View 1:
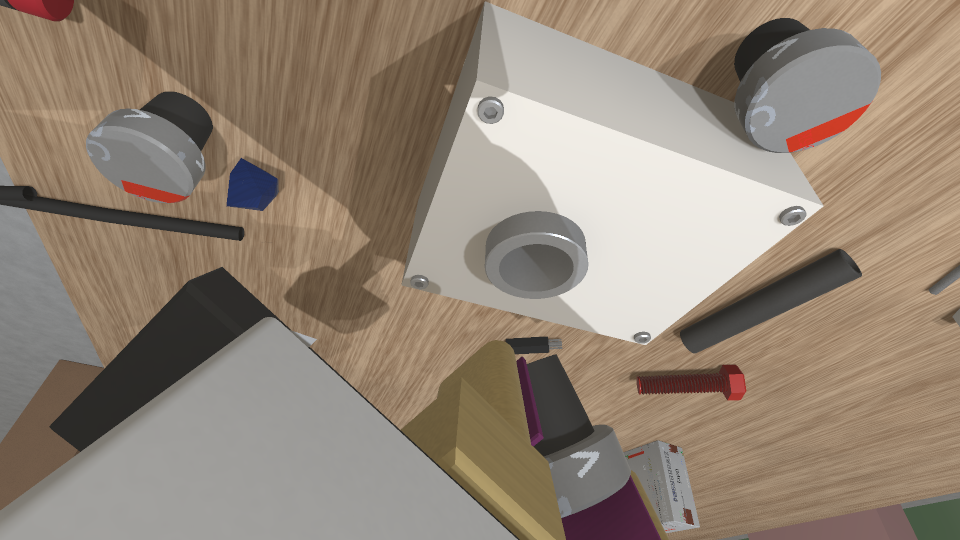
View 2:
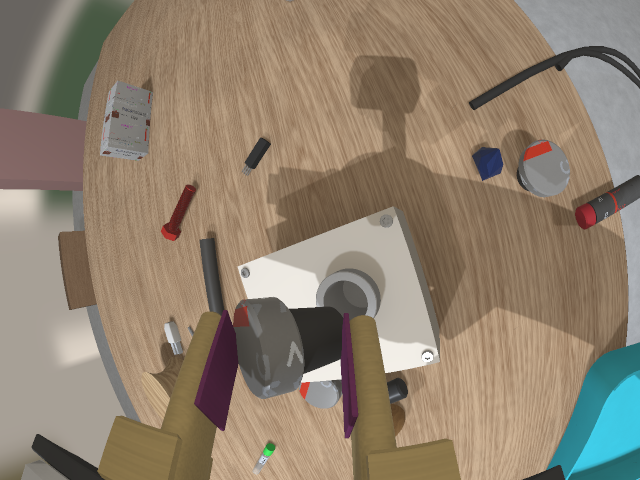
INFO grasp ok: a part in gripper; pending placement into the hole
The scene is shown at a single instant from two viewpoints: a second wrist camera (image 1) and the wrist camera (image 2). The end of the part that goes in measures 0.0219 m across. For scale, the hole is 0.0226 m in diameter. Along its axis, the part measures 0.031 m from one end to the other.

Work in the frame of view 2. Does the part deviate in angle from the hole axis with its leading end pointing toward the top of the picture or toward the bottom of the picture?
Down
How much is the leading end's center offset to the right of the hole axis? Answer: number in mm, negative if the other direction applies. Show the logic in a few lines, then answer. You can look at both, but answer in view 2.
Leading end at (331, 333), hole at (345, 303)
Gap along the axis ≈ 36.0 mm
Pushed straight in, it lands at (359, 304)
Its miss has a component of 14.3 px right
Scale that way ≈ 2.01 px/mm
Offset = 14.3 / 2.01 = 7.1 mm
=> +7.1
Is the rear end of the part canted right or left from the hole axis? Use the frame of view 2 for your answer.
Left
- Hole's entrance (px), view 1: (536, 269)
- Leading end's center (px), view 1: (519, 368)
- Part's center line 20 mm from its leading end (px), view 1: (551, 449)
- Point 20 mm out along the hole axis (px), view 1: (538, 324)
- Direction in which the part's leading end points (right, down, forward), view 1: [-0.35, -0.90, 0.26]
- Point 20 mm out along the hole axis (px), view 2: (329, 316)
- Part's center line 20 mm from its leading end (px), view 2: (279, 344)
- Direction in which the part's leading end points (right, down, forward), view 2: [0.83, 0.00, 0.55]
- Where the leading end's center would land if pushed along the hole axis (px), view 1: (518, 258)
